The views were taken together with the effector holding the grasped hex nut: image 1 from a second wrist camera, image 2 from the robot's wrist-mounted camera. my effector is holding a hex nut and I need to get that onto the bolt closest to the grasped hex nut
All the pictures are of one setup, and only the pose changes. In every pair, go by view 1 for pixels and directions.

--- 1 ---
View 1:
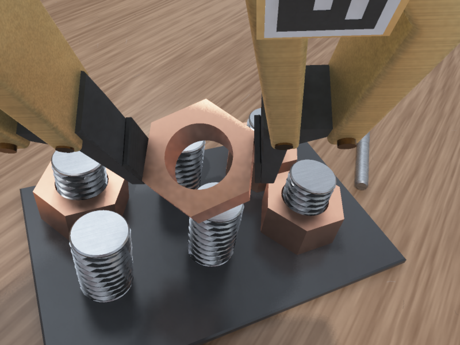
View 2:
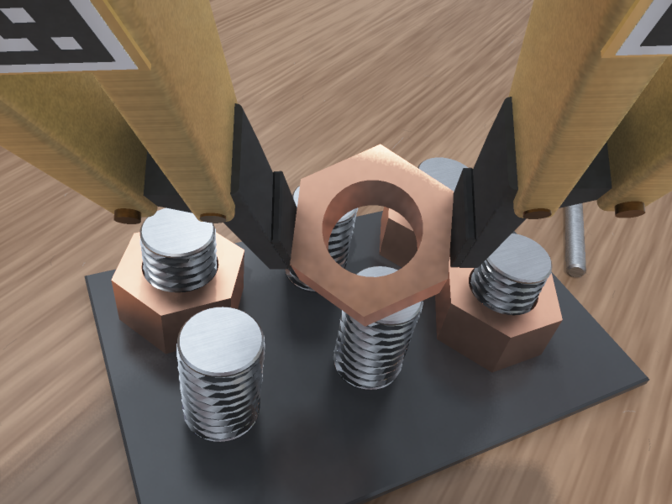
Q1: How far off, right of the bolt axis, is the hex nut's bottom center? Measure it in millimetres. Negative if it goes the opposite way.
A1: -7.1
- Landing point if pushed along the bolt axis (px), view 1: [201, 198]
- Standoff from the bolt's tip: 18.1 mm

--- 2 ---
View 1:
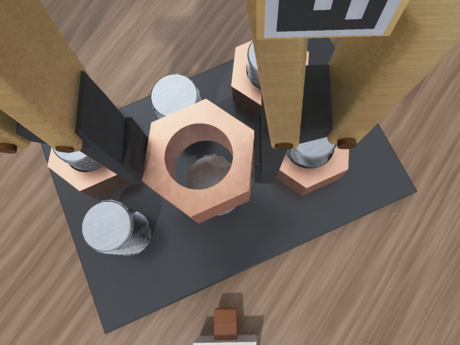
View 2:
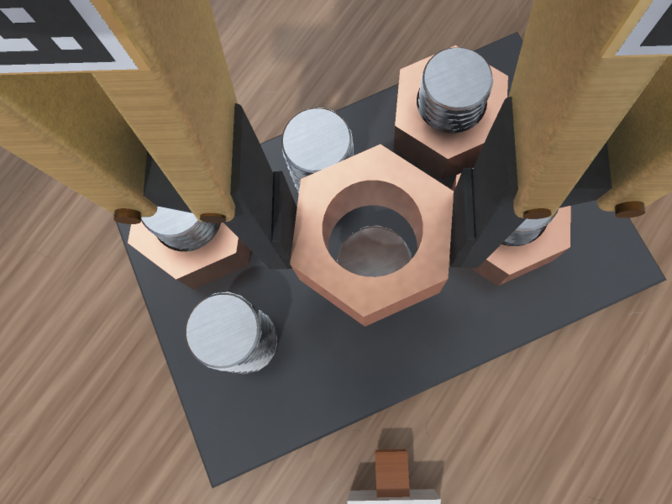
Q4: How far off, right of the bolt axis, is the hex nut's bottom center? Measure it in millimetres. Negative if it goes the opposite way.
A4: -0.4
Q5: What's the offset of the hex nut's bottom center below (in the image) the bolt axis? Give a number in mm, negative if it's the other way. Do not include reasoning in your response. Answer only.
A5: 0.1
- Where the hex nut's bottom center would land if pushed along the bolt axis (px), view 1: [210, 179]
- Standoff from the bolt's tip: 17.6 mm

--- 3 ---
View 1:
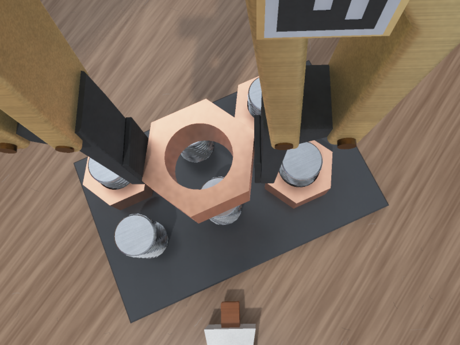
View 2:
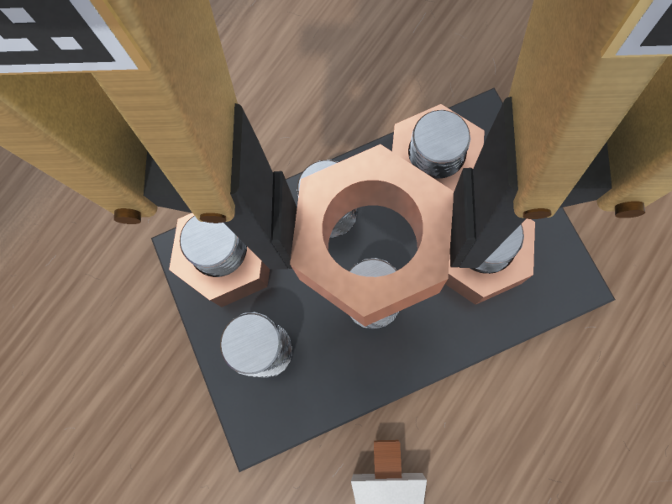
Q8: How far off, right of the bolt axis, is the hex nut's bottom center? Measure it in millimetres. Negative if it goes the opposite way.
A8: 0.0
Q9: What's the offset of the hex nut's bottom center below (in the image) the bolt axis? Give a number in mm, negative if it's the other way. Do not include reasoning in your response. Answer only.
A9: 0.0
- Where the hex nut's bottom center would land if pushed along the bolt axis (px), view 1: [218, 197]
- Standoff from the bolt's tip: 62.9 mm
